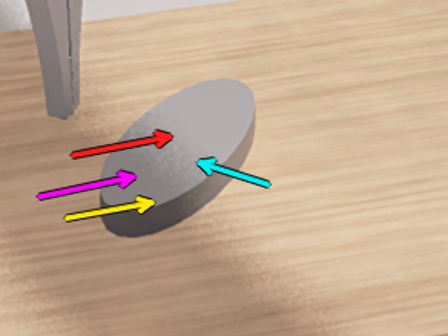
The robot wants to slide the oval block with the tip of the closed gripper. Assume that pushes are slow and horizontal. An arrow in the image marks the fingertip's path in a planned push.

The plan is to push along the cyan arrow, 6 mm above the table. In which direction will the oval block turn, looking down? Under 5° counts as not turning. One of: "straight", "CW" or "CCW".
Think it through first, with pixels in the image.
The push goes from (267, 184) to (200, 162).
In the image, it goes mostly left.
The center of mass is at (180, 153).
The push's line passes through the center of mass.
Pushing left, through the center of mass, slides it with almost no turn.
Answer: straight
